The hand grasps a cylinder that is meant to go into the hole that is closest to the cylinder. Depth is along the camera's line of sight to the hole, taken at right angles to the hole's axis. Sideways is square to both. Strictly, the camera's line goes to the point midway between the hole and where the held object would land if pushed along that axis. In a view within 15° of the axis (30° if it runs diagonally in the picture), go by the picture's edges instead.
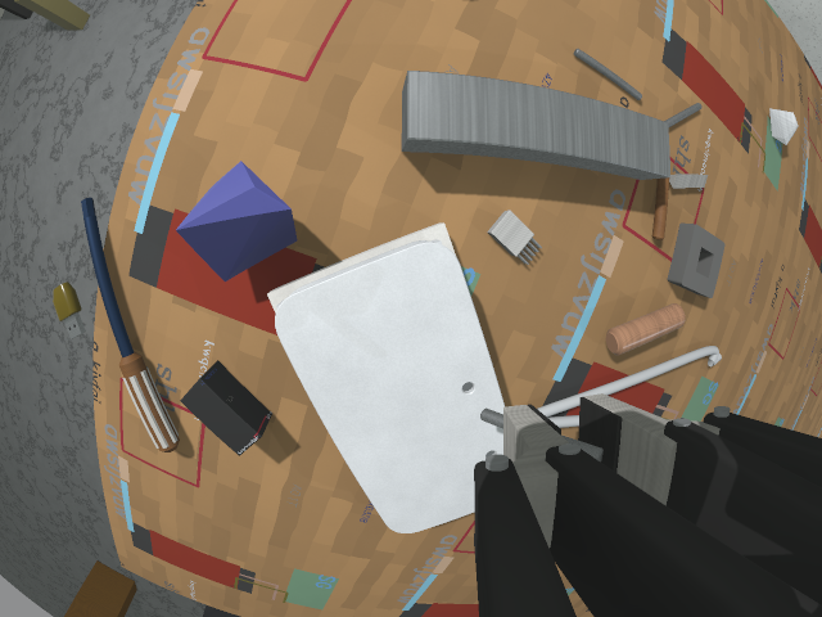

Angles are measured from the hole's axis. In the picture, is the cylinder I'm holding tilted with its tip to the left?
Yes
